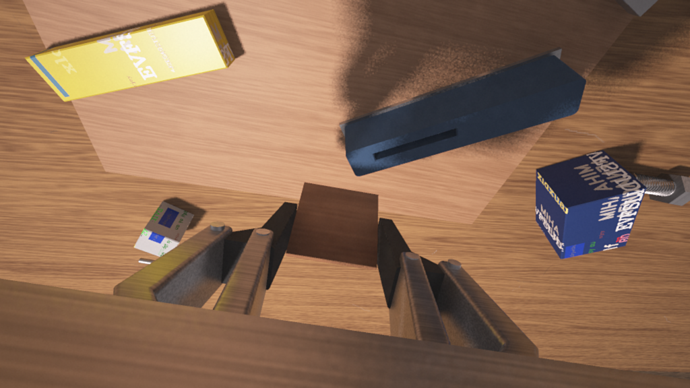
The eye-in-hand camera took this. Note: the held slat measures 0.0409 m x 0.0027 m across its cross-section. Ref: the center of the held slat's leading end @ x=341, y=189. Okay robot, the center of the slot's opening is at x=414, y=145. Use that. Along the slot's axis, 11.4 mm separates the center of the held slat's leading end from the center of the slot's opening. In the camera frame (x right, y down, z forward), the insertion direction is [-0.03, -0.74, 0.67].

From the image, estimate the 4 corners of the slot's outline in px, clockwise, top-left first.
x=373, y=154, x=456, y=128, x=457, y=136, x=375, y=160

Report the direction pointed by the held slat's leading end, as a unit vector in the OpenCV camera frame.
[0.10, -0.75, 0.65]

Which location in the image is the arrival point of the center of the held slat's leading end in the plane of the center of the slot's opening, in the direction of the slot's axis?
x=340, y=175

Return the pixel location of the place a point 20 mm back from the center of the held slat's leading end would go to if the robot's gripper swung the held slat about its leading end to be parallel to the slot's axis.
x=342, y=219

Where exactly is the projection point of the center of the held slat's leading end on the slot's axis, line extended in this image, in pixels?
x=418, y=160

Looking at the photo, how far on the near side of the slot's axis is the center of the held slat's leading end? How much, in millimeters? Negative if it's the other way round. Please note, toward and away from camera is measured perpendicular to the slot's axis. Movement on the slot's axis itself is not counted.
-12.6

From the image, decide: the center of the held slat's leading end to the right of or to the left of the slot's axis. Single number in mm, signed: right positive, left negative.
-41.8

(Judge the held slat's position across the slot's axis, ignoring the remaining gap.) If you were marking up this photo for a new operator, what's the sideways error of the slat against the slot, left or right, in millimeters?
Left, 41.8 mm

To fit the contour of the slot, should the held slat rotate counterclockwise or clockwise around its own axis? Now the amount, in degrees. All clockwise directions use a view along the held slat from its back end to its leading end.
Counterclockwise, 29 degrees

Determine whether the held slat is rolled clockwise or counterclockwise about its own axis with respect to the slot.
Clockwise

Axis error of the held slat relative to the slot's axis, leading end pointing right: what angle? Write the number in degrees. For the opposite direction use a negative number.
7

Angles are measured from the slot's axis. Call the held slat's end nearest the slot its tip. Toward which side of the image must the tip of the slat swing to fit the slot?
Left
